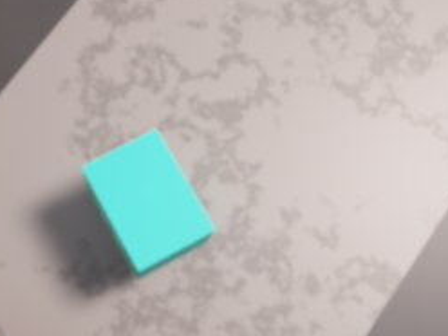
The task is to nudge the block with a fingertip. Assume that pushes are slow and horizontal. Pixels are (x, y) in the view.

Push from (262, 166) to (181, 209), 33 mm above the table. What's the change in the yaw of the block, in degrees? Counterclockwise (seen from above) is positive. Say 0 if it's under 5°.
-28
